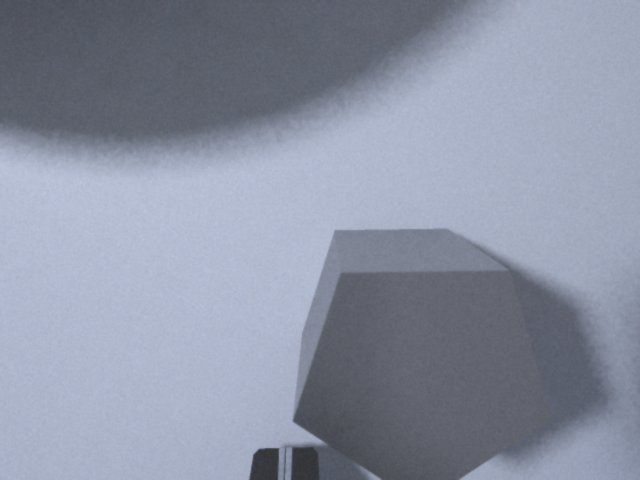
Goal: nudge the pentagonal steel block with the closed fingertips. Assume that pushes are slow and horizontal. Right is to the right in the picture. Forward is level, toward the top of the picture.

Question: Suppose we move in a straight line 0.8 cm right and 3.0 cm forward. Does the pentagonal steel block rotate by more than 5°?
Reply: Yes

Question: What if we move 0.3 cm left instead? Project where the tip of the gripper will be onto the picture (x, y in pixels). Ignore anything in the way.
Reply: (273, 453)

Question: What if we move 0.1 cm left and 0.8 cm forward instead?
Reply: (282, 421)
